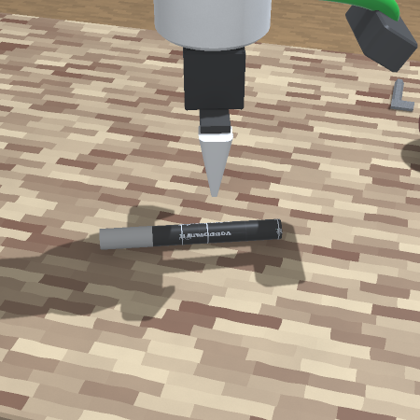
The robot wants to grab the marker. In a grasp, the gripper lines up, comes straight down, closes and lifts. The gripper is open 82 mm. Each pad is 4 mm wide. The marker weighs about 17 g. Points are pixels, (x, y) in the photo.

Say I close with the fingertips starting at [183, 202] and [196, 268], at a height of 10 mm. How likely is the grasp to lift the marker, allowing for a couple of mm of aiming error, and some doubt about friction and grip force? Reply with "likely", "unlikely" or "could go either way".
could go either way
